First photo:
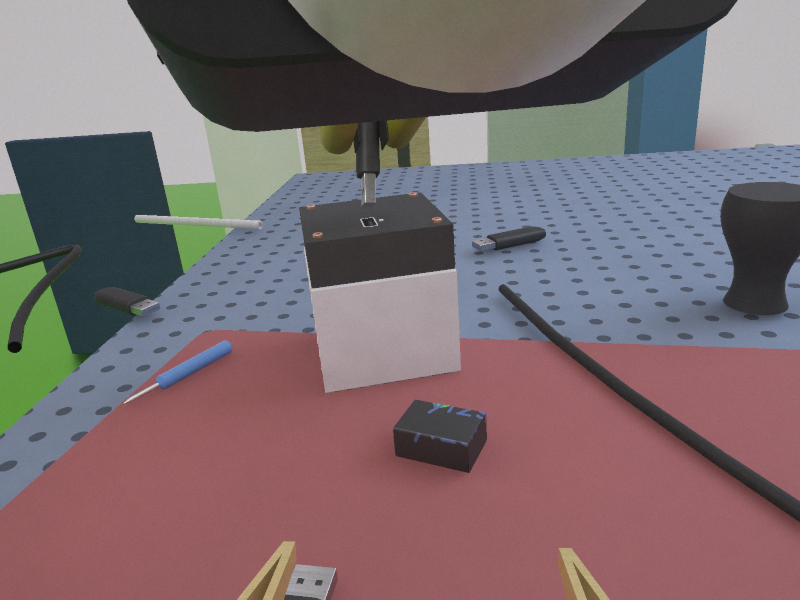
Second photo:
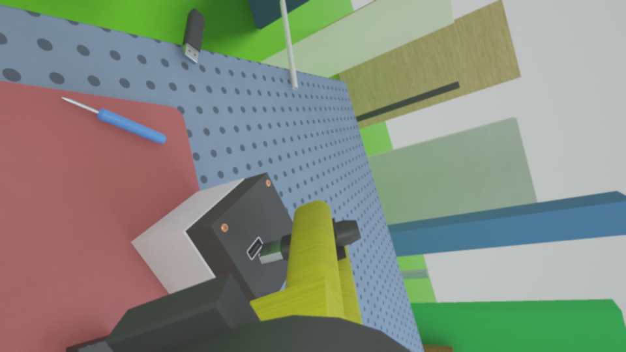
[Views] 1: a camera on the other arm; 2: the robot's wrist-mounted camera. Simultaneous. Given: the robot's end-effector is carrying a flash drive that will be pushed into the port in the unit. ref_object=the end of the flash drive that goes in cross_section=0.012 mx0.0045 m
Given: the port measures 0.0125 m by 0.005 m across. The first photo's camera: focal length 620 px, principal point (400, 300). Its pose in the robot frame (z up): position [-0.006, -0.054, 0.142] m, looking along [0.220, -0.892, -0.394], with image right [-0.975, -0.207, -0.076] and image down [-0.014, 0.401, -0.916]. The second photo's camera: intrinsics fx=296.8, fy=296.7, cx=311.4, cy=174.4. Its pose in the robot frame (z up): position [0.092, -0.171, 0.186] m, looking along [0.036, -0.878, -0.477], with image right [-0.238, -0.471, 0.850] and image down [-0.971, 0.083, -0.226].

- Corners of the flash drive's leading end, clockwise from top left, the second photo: (262, 243), (264, 250), (261, 264), (258, 257)
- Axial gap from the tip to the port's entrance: 0.9 cm
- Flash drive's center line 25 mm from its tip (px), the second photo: (307, 242)
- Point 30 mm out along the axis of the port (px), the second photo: (299, 241)
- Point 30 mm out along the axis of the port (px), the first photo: (361, 150)
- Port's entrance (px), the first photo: (369, 222)

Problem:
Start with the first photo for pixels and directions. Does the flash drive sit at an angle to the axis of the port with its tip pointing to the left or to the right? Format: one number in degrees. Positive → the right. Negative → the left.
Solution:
-5

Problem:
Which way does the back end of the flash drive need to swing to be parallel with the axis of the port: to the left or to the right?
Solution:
Left
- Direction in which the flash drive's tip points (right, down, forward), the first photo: [0.02, 1.00, 0.01]

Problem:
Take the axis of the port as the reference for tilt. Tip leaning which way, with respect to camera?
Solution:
Toward the camera.

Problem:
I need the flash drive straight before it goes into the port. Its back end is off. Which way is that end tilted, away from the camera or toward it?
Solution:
Away from the camera.
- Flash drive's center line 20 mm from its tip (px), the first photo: (367, 156)
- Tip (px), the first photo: (368, 205)
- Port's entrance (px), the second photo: (255, 248)

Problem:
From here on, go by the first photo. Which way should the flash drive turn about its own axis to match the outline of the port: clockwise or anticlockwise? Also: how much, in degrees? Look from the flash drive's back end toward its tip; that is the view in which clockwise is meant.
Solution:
0 degrees
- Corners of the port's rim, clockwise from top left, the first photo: (361, 219), (372, 217), (377, 225), (365, 226)
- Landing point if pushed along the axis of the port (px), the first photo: (370, 226)
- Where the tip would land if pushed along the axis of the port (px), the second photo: (249, 255)
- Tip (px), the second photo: (261, 253)

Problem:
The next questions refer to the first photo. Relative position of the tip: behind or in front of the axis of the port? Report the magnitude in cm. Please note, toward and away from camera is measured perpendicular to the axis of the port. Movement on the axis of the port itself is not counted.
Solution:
0.6 cm in front

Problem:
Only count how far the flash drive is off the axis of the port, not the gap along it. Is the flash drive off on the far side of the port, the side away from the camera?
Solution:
No
